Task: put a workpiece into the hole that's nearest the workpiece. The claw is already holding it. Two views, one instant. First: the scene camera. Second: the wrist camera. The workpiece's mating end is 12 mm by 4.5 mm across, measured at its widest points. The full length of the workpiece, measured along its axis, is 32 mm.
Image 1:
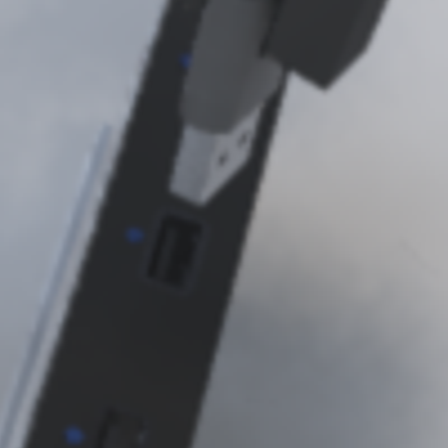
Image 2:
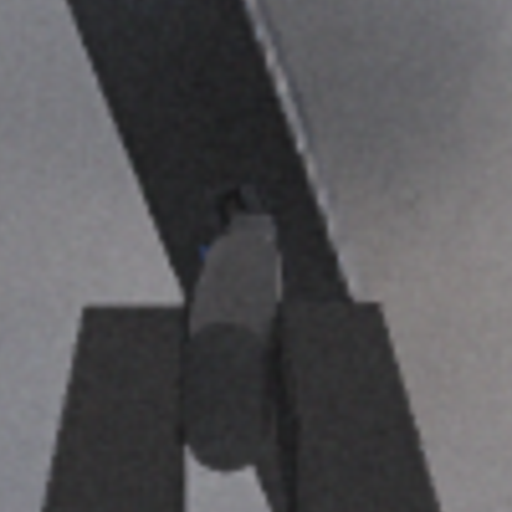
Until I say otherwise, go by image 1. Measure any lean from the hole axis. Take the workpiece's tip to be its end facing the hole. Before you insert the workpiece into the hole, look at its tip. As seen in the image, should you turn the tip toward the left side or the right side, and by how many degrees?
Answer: The left side, 6 degrees
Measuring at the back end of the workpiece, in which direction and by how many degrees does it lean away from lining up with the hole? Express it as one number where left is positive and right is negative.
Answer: +6°
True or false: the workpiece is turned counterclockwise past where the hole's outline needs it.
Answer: False
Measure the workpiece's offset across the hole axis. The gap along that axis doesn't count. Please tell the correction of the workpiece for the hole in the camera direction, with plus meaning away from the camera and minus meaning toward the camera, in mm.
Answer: -1.3 mm
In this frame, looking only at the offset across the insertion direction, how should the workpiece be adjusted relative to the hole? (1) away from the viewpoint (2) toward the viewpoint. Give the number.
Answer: 2
